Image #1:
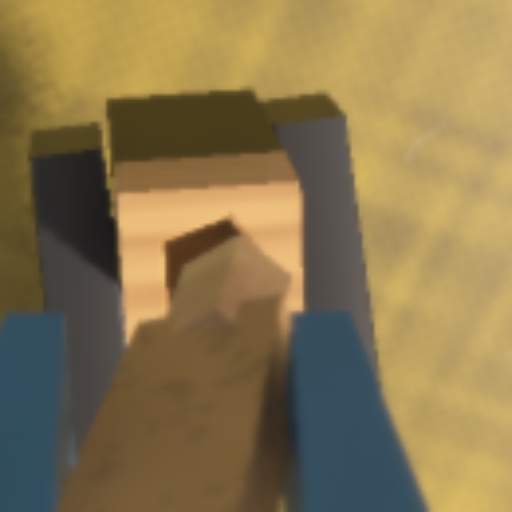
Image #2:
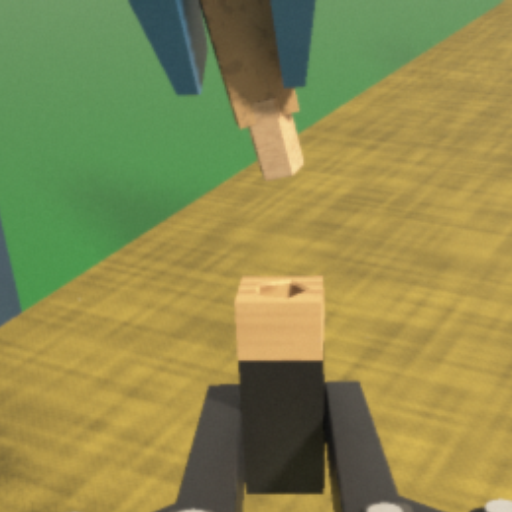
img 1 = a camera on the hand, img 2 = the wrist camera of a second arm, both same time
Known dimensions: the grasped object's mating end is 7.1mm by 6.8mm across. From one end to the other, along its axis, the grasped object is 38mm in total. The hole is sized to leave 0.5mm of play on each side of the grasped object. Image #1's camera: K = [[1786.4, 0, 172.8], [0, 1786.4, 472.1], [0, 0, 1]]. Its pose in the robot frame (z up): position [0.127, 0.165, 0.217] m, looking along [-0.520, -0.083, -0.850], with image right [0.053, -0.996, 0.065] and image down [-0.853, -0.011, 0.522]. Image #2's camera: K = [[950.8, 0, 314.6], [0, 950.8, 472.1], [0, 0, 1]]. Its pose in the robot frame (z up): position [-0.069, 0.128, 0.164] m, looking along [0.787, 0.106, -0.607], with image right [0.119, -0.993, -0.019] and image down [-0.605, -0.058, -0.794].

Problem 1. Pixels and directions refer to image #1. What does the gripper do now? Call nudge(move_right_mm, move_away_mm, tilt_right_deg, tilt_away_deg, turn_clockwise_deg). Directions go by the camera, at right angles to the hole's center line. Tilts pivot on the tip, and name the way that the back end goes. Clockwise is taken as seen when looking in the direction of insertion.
nudge(-1.5, 4.3, 14, -4, 13)
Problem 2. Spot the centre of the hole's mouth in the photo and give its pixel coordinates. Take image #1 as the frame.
(212, 273)
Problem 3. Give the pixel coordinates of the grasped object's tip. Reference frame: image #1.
(238, 284)
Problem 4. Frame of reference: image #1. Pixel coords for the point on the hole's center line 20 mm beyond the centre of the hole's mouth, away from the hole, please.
(236, 362)
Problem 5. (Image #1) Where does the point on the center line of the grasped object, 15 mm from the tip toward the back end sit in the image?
(206, 391)
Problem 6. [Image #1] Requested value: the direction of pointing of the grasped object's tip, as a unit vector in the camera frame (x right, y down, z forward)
[0.16, -0.51, 0.85]
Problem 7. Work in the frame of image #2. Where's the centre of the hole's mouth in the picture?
(280, 288)
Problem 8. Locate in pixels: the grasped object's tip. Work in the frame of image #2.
(281, 171)
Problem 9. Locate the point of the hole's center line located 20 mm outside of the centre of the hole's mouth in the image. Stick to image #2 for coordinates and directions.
(276, 161)
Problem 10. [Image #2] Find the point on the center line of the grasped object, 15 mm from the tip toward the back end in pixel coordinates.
(255, 73)
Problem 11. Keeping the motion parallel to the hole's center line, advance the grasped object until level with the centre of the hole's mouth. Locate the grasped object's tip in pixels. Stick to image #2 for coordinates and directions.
(285, 280)
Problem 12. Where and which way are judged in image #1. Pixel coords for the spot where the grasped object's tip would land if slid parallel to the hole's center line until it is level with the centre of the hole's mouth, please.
(216, 213)
